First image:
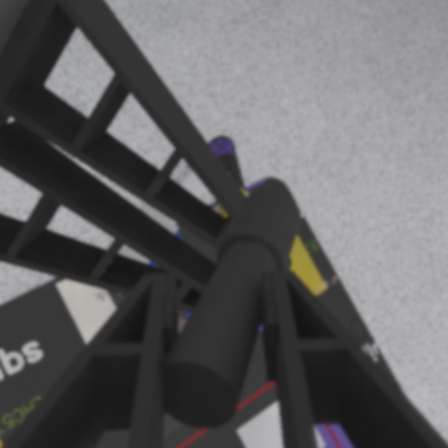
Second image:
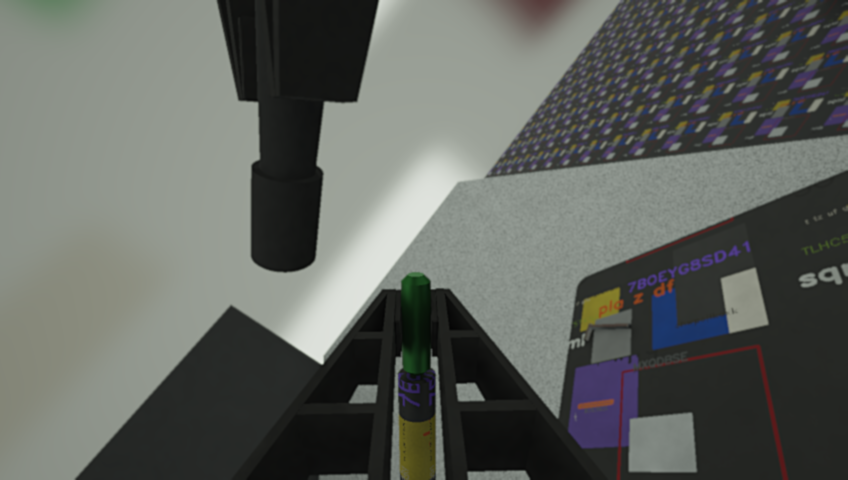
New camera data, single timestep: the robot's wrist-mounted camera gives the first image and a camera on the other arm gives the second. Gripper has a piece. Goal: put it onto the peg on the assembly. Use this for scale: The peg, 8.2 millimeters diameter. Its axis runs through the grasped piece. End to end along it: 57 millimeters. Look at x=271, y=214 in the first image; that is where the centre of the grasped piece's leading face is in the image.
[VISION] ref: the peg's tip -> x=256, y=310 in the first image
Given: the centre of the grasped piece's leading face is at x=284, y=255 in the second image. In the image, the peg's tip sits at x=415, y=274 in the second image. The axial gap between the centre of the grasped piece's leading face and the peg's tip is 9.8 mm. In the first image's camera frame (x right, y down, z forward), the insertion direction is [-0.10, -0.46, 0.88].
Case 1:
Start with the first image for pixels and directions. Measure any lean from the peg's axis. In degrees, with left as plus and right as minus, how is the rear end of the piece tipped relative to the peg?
+20°

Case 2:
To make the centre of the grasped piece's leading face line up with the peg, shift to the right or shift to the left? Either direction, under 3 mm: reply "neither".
left

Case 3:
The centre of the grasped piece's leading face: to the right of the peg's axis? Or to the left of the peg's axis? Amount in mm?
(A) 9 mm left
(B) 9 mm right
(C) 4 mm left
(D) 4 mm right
B

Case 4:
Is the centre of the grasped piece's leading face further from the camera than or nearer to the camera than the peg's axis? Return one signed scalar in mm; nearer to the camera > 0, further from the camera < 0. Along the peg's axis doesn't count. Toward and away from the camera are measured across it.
+33

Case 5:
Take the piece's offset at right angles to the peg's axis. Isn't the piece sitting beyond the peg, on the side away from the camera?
No

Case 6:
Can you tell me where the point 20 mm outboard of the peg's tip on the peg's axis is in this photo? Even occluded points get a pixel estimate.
x=267, y=362

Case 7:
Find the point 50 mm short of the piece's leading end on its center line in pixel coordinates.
x=207, y=364

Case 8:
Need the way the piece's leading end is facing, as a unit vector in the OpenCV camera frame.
[0.25, -0.45, 0.86]

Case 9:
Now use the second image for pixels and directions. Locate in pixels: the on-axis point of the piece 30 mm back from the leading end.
x=290, y=121

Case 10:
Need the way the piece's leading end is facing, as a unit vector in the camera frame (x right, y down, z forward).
[-0.20, 0.86, 0.47]

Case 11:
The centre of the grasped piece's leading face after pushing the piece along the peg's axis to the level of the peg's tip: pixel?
x=287, y=297

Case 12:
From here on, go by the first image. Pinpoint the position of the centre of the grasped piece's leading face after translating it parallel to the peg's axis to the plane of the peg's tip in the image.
x=264, y=194

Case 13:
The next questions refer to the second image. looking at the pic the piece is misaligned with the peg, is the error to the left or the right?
to the left

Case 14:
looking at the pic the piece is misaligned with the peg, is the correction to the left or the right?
to the right
